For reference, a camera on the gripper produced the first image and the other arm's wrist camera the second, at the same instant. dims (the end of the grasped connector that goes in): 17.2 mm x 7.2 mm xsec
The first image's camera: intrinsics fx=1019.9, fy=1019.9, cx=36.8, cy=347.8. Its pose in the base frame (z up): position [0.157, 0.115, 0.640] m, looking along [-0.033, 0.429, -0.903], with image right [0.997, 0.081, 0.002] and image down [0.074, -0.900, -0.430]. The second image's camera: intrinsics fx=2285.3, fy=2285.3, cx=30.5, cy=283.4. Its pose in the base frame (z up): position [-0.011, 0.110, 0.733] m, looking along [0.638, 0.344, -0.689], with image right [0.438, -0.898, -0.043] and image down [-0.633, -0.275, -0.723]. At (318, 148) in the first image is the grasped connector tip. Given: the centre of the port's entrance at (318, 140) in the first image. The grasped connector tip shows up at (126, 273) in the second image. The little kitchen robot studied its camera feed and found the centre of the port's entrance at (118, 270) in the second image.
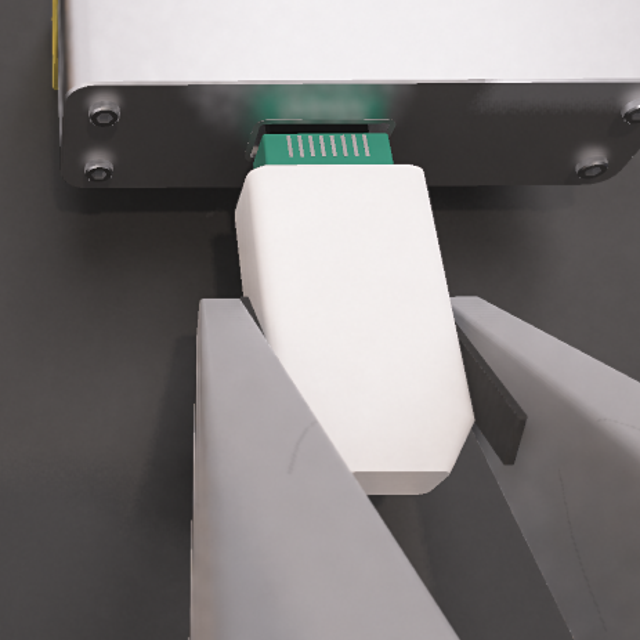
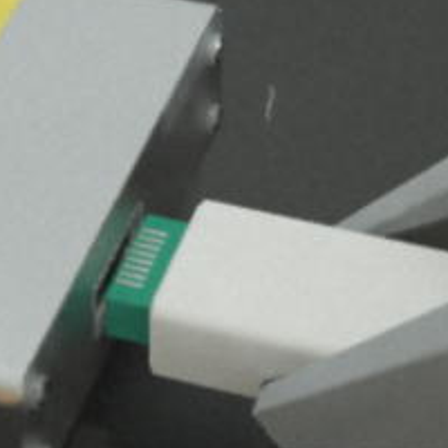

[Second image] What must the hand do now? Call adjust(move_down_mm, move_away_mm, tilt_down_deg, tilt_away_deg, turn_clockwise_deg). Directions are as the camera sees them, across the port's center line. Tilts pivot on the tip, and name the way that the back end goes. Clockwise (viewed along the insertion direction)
adjust(-0.2, -0.2, 0, 0, 0)
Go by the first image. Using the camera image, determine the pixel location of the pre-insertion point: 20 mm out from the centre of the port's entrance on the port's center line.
(337, 265)
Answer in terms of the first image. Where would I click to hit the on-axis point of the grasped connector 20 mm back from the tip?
(338, 273)
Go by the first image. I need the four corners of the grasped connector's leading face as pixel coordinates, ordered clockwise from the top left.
(262, 132), (388, 132), (372, 163), (252, 164)
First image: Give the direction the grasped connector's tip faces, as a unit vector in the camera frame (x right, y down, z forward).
[-0.01, -0.90, 0.43]
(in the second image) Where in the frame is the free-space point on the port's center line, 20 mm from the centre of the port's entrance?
(262, 303)
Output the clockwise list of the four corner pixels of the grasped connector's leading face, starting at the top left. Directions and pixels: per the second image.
(146, 212), (147, 252), (105, 336), (104, 296)
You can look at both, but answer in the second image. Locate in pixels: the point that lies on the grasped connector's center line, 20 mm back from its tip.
(270, 306)
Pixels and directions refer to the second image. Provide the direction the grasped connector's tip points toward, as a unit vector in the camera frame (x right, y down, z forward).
[-0.93, -0.22, 0.29]
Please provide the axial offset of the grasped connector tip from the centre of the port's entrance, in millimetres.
1.1
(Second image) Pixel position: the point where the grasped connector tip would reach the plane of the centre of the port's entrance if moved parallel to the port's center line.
(118, 272)
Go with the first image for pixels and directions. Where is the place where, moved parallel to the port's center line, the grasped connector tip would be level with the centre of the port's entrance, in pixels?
(317, 142)
